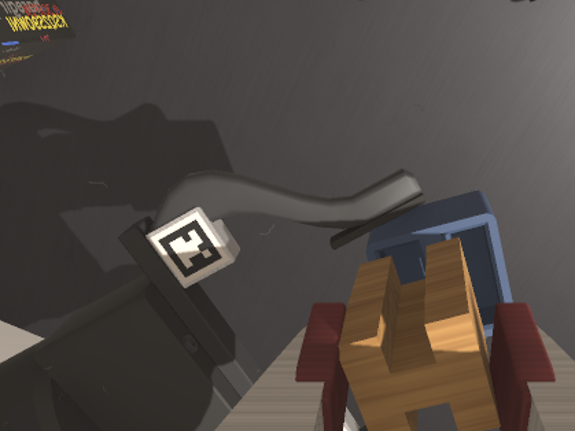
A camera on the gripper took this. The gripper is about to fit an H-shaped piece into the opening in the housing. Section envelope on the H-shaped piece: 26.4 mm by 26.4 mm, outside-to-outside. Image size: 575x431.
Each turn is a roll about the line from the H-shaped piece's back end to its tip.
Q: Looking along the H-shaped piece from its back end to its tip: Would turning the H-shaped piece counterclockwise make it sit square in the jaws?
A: no
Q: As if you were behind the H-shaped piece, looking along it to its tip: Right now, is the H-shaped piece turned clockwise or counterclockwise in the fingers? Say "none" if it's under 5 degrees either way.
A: counterclockwise
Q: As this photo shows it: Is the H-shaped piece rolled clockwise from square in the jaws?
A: no
